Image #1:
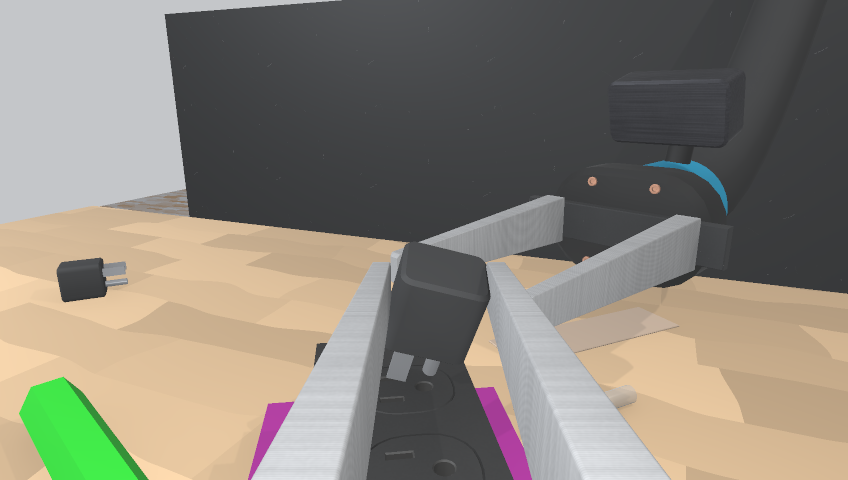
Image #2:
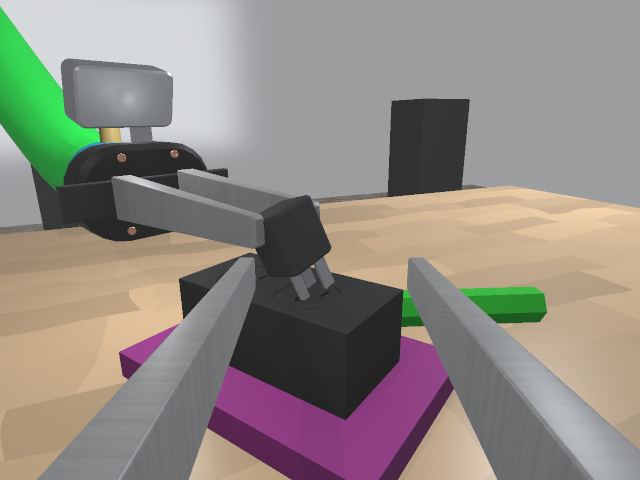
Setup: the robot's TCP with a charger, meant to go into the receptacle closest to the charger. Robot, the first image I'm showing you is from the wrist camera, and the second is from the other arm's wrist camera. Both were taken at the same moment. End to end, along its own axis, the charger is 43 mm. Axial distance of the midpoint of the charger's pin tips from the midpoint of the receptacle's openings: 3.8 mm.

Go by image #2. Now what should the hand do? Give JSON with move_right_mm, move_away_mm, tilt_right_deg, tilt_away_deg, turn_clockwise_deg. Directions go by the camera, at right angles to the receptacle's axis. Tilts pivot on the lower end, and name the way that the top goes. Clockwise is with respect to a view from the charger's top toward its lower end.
{"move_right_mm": -3.0, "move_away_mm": 5.5, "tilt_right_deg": 22, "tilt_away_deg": -1, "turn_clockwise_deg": -8}
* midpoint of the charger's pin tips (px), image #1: (412, 368)
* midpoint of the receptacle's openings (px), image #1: (406, 387)
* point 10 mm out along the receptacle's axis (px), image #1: (405, 360)
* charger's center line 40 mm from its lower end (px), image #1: (444, 274)
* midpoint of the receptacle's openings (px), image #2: (307, 294)
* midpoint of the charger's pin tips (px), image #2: (313, 291)
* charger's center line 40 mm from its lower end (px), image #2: (278, 214)
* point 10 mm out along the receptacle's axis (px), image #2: (306, 274)
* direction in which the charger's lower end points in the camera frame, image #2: [0.38, 0.89, 0.27]
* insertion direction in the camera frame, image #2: [0.01, 0.96, 0.29]
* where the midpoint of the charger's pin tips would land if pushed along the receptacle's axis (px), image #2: (313, 298)
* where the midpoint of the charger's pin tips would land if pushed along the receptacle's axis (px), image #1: (412, 377)
